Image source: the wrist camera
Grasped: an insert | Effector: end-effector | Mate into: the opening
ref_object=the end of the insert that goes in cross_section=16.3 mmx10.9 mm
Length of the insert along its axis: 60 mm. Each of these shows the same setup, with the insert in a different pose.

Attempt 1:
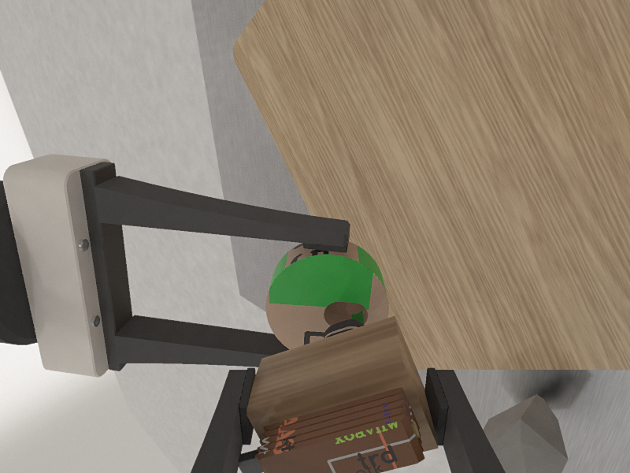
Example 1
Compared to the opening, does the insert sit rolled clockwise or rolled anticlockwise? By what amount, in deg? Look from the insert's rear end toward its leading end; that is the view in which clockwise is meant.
26° anticlockwise
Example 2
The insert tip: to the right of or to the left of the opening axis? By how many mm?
0.4 mm left
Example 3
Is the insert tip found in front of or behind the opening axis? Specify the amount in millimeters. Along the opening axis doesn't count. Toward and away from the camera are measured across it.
3.7 mm behind
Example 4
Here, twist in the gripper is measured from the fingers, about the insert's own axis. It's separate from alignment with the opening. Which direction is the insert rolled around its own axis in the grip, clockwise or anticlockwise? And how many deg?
22° anticlockwise
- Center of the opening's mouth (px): [345, 315]
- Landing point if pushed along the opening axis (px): [345, 323]

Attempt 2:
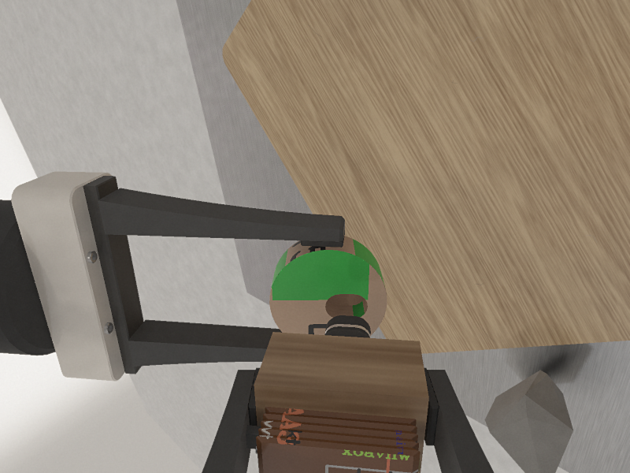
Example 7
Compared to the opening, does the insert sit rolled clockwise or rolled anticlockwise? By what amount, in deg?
0°
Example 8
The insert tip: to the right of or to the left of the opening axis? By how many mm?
0.0 mm
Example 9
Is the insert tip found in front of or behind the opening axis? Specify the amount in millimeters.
0.0 mm
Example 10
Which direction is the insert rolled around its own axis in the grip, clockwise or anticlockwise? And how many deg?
0°
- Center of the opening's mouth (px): [346, 306]
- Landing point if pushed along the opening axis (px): [346, 306]

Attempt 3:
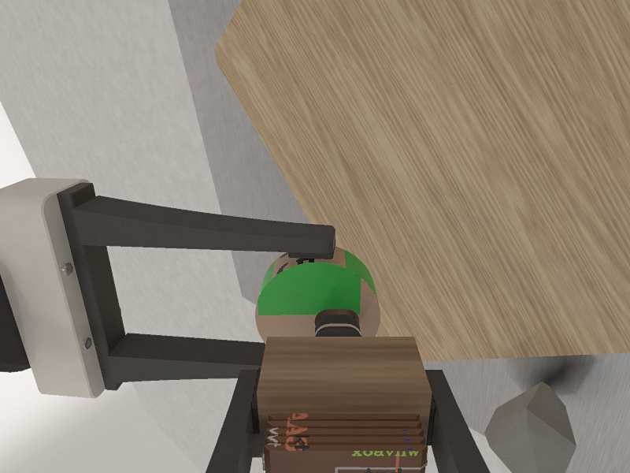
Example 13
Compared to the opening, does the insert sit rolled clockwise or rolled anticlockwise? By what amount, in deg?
0°
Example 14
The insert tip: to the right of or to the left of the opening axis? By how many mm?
0.0 mm
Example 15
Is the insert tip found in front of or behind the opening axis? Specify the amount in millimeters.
0.0 mm
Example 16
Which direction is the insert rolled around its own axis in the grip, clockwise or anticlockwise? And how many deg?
0°
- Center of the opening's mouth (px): [337, 321]
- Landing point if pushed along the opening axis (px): [337, 321]

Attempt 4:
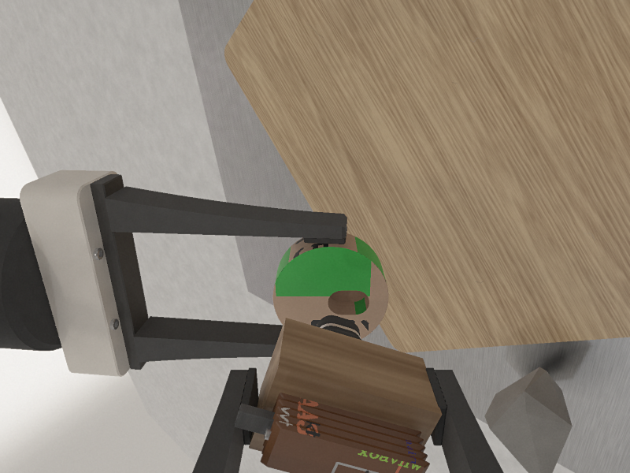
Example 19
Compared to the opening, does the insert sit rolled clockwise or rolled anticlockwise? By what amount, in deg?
19° clockwise
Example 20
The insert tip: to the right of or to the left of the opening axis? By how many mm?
5.0 mm left
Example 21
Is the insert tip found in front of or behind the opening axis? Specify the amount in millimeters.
0.1 mm behind
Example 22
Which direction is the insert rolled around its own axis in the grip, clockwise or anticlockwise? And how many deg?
19° clockwise
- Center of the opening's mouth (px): [348, 302]
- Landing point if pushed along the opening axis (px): [336, 303]

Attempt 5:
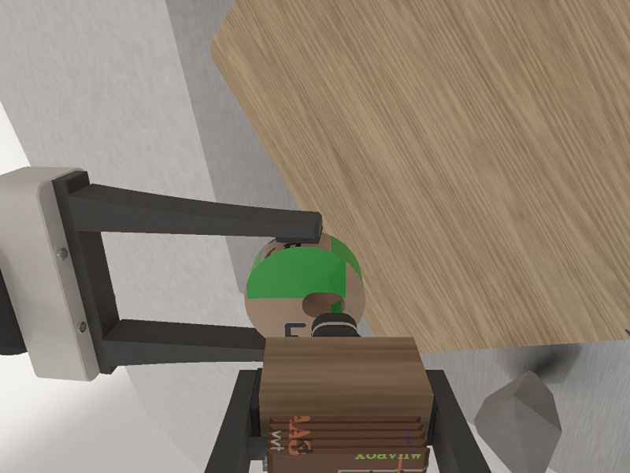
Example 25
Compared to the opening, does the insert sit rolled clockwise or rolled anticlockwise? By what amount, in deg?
1° clockwise
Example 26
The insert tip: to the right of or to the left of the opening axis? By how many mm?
3.7 mm right
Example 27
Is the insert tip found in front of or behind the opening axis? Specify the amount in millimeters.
2.1 mm behind
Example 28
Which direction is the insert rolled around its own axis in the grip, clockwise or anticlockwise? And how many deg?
1° clockwise
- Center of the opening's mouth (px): [323, 305]
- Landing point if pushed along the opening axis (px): [333, 309]

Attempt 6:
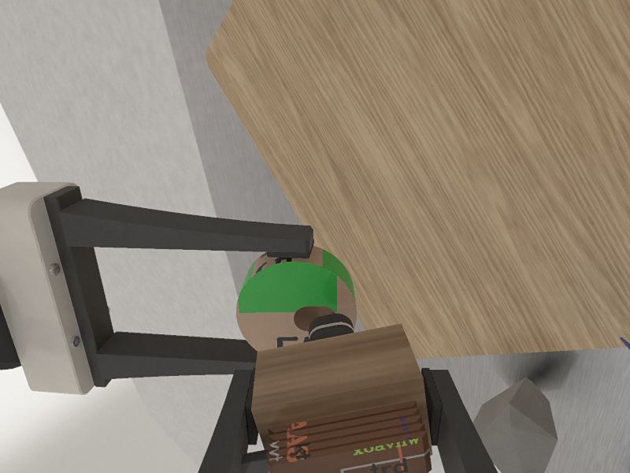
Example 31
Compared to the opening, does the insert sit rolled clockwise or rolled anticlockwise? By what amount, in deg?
10° anticlockwise
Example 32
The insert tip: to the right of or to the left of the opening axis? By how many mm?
5.6 mm right
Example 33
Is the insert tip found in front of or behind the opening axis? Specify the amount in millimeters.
2.2 mm in front
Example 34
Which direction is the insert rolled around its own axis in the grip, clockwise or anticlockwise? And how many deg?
11° anticlockwise
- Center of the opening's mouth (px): [315, 318]
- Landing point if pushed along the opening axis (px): [329, 314]
